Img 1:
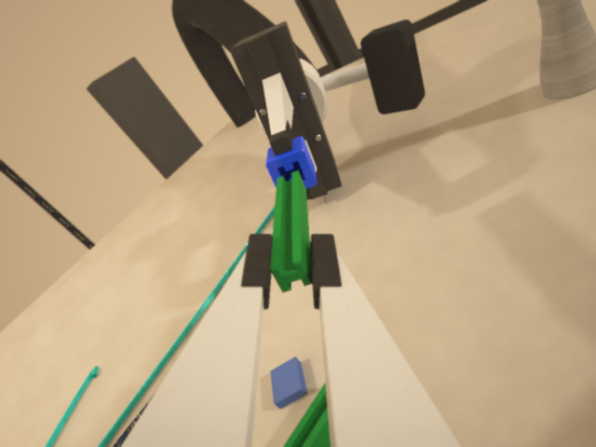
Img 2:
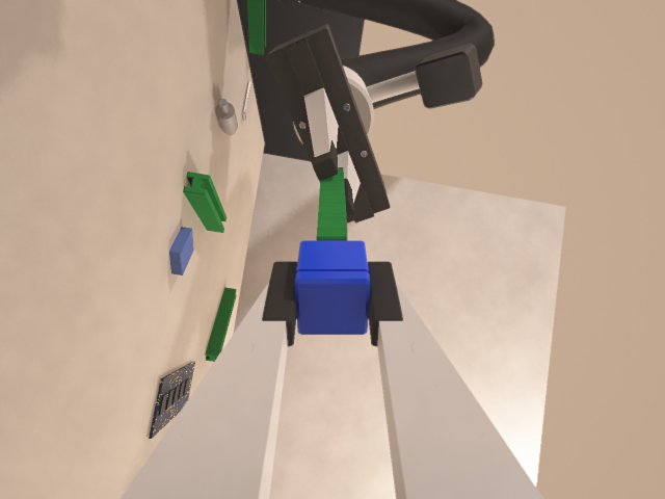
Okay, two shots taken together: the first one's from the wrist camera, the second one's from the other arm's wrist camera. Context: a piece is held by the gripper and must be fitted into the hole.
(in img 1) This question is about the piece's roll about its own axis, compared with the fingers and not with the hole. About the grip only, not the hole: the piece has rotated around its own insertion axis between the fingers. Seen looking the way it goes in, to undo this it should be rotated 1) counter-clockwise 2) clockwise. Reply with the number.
2
